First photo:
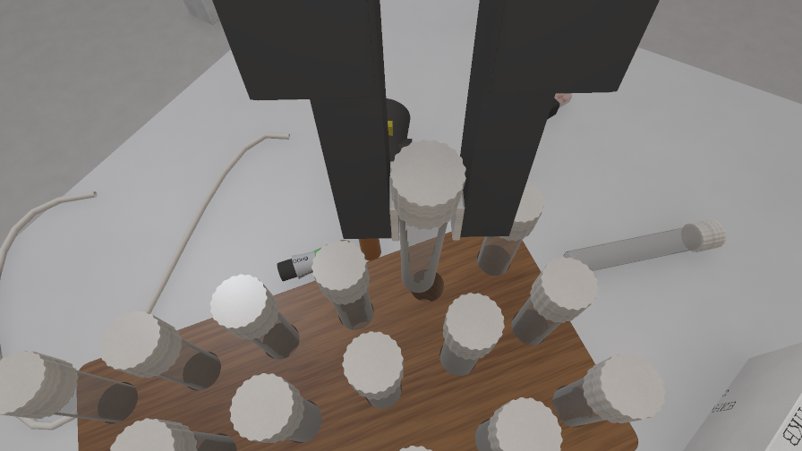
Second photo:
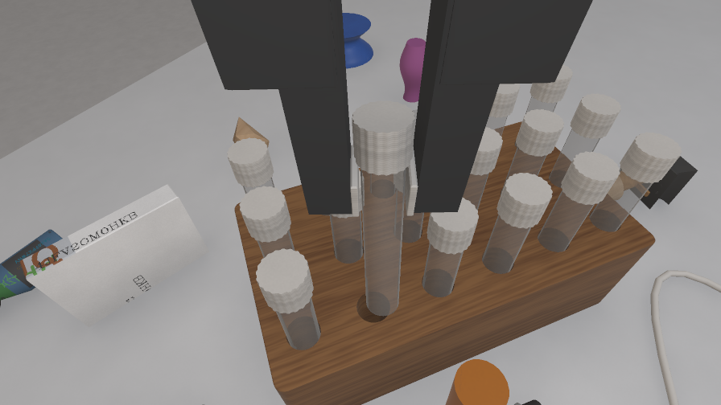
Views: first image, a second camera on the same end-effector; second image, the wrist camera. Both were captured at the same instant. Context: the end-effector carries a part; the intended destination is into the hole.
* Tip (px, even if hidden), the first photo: [418, 277]
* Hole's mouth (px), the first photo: [426, 285]
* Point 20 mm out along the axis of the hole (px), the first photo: [428, 267]
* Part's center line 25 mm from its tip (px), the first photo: [419, 259]
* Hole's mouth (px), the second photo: [373, 306]
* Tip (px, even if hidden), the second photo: [382, 302]
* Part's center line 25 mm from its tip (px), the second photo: [382, 267]
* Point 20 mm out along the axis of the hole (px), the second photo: [373, 284]
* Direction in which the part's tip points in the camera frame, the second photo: [0.03, 0.74, 0.67]
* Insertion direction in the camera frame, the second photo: [0.03, 0.66, 0.75]
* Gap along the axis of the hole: 0.006 m
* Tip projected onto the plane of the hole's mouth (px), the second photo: [382, 309]
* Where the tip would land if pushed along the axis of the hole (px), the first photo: [417, 282]
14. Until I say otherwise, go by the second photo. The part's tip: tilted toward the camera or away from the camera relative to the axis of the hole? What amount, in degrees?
6° toward
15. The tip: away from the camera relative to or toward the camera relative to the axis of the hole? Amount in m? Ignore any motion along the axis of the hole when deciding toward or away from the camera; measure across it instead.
0.001 m toward
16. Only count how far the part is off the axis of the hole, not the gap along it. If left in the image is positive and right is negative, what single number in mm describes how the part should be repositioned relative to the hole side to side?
+4 mm
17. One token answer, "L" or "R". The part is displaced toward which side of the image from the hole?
R
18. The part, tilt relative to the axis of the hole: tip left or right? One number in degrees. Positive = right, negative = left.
1
